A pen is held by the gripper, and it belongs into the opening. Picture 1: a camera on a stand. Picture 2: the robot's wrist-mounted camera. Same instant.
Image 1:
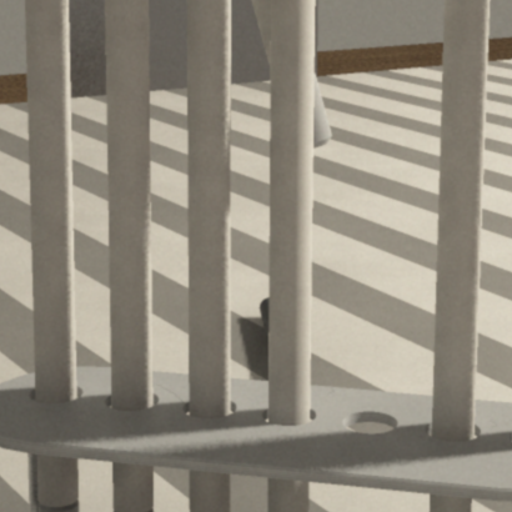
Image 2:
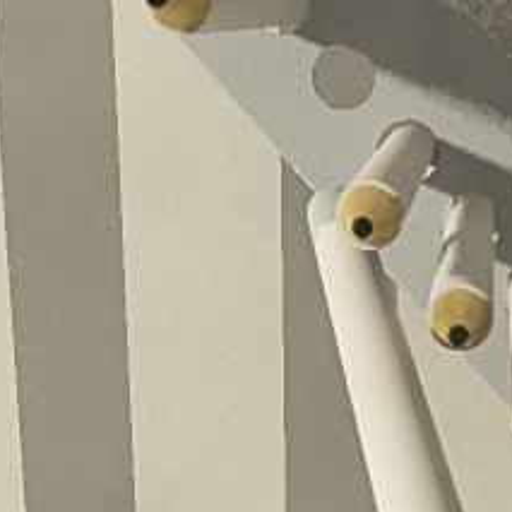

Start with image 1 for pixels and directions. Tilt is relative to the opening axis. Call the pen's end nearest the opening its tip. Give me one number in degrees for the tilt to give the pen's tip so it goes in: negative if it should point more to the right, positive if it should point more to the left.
+15.8°
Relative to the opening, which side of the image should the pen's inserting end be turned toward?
Left
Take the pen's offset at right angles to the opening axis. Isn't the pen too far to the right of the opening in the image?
No
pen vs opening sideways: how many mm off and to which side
10.5 mm, left
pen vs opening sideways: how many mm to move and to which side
10.5 mm, right
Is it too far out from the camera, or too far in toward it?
Too far out from the camera, 9.9 mm.
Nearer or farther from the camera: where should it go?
nearer
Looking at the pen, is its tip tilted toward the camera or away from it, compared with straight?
toward
